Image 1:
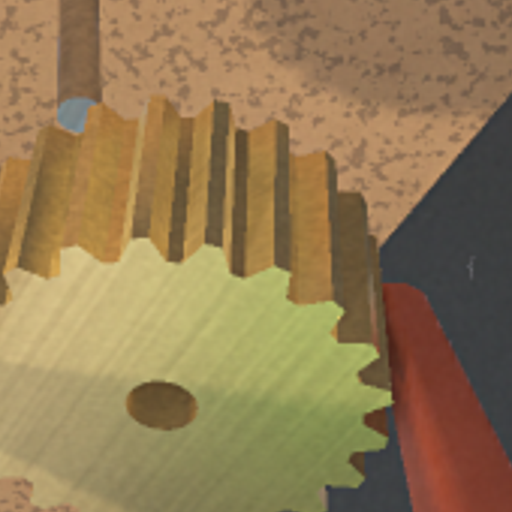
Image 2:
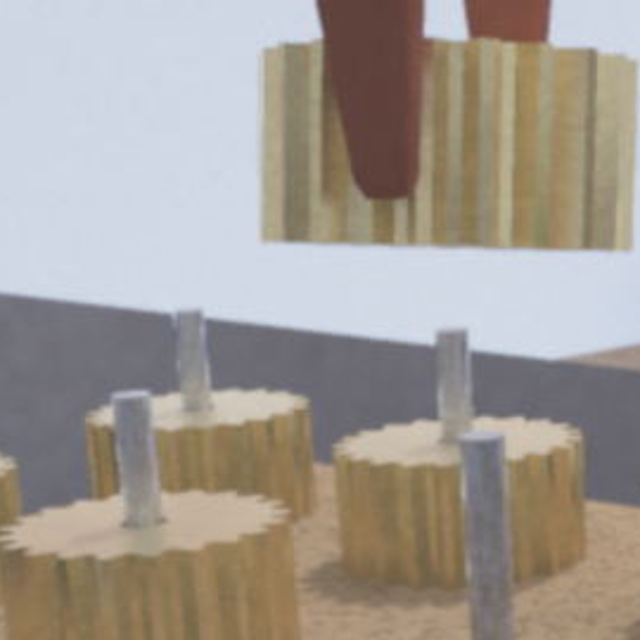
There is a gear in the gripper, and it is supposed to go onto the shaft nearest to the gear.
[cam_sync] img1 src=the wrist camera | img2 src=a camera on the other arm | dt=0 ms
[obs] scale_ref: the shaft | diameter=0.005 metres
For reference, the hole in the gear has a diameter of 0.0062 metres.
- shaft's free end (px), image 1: (79, 114)
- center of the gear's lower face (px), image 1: (175, 254)
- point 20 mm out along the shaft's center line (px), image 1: (80, 245)
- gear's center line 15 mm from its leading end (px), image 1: (164, 372)
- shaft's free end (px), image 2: (482, 435)
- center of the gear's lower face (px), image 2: (446, 247)
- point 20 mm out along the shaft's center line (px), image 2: (471, 251)
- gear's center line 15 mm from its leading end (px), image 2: (449, 96)
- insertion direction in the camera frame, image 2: [0.05, 0.96, 0.29]
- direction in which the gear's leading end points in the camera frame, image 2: [-0.03, 0.98, 0.18]
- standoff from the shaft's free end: 21 mm
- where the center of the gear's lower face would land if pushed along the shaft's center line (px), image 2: (458, 452)
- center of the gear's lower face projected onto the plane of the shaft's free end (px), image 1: (163, 112)

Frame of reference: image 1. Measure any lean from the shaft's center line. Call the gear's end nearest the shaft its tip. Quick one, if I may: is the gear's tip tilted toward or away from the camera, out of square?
Away

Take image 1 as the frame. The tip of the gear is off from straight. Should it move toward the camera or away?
toward

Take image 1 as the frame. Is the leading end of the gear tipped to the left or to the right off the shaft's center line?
right

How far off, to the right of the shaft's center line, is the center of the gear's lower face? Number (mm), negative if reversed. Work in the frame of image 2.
-3

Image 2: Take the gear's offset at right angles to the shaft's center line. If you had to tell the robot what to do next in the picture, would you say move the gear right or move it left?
I'd say move it right.
